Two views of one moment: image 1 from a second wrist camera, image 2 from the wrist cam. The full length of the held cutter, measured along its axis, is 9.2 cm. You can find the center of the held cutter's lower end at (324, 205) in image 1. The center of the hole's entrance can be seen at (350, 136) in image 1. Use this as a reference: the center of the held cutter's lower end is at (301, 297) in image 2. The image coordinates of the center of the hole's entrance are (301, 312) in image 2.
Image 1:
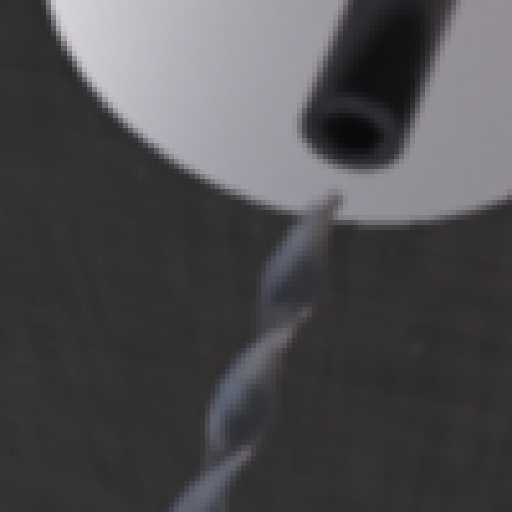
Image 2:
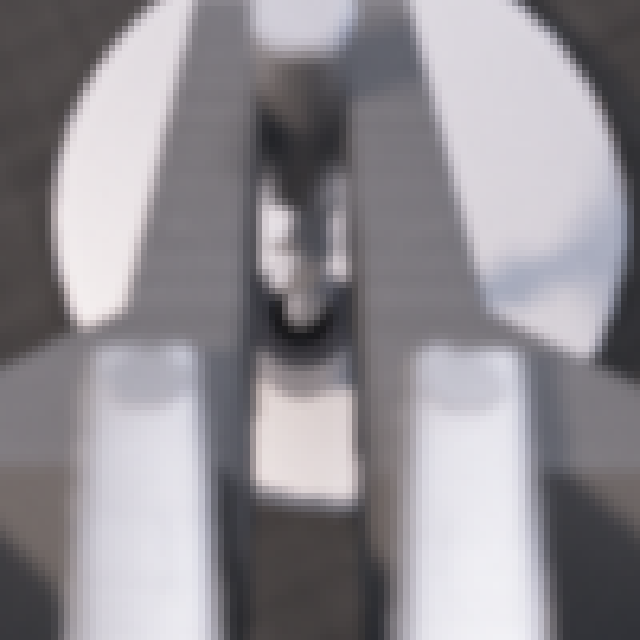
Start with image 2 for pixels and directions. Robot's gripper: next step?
It's lined up and straight, so slide it straight in.
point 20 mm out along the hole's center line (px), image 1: (301, 266)
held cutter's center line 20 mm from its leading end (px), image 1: (270, 343)
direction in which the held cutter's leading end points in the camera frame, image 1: [0.38, -0.87, 0.30]
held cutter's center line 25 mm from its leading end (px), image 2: (301, 246)
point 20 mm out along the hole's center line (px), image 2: (300, 280)
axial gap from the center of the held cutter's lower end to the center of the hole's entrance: 11.1 mm
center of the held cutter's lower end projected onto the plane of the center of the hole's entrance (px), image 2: (301, 314)
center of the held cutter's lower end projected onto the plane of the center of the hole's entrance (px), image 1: (351, 135)
